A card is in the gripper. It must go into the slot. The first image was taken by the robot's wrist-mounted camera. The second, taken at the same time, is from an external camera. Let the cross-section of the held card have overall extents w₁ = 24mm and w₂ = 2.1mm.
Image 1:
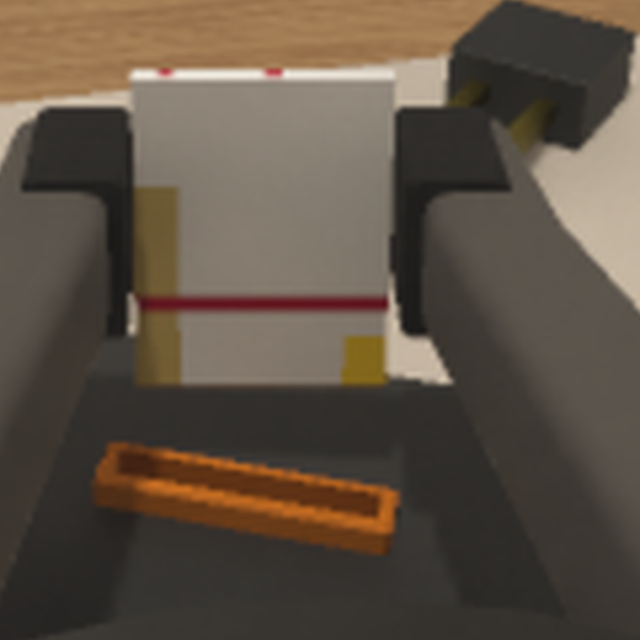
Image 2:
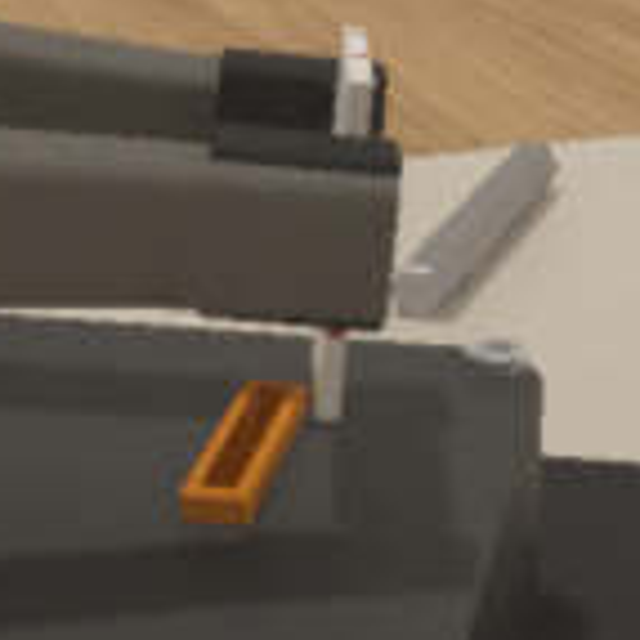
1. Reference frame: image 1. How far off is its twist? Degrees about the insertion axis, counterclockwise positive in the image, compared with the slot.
+12
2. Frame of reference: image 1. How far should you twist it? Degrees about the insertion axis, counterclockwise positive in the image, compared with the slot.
-12
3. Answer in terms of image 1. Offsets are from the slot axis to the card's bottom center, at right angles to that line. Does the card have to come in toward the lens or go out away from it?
in
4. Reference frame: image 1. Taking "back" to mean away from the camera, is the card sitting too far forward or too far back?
too far back
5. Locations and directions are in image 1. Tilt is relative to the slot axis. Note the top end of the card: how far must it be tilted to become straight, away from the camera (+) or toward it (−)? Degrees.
-5°
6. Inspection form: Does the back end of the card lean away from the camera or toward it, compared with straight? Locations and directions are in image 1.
The back end leans 5° away from the camera.
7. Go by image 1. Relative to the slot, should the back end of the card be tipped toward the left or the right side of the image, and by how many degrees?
Toward the right side, 3 degrees
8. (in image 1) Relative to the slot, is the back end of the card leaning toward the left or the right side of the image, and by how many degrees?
Toward the left side, 3 degrees
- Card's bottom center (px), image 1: x=260, y=381
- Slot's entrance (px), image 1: x=246, y=483
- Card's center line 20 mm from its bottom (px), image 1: x=262, y=192
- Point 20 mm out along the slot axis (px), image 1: x=259, y=305
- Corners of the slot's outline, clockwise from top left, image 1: x=120, y=449, x=382, y=494, x=377, y=519, x=110, y=472
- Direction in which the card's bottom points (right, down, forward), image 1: [0.00, 0.94, 0.35]
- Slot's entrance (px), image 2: x=246, y=434
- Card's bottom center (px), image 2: x=325, y=378
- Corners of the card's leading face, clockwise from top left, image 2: x=313, y=339, x=333, y=340, x=338, y=421, x=315, y=419
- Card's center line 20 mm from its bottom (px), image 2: x=345, y=178
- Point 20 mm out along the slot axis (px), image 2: x=244, y=240
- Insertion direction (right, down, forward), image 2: [-0.02, 0.93, 0.37]
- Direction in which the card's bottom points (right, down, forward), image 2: [-0.11, 0.94, 0.31]
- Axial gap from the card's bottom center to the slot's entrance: 6.4 mm
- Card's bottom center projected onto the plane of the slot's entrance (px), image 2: x=324, y=438
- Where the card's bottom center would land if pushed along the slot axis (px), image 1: x=256, y=434
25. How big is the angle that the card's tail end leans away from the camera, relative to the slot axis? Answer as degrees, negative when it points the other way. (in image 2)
3
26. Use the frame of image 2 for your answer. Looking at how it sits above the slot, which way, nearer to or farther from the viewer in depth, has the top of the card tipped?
Away from the viewer
